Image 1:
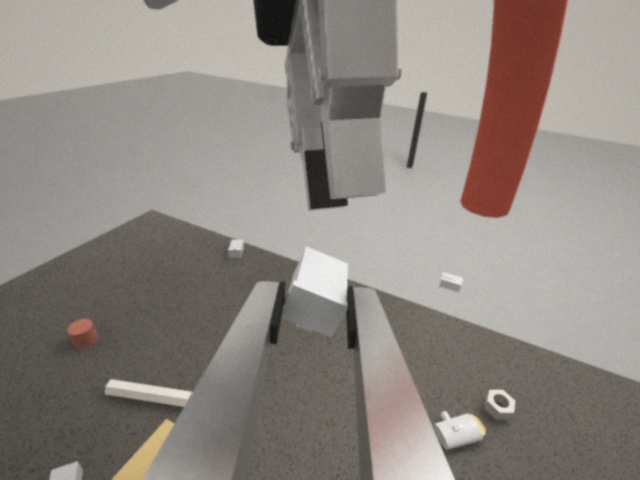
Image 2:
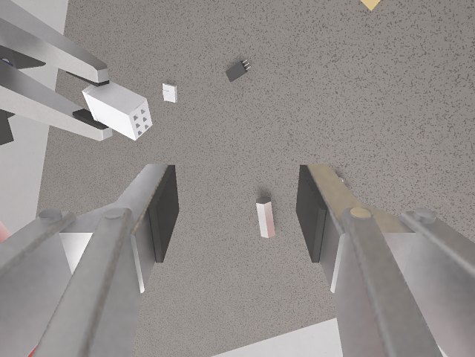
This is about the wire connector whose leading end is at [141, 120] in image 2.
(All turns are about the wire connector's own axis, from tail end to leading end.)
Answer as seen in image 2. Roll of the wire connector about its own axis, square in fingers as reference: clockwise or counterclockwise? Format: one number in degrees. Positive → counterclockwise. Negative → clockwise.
19
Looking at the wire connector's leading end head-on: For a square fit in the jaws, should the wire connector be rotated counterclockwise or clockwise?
clockwise
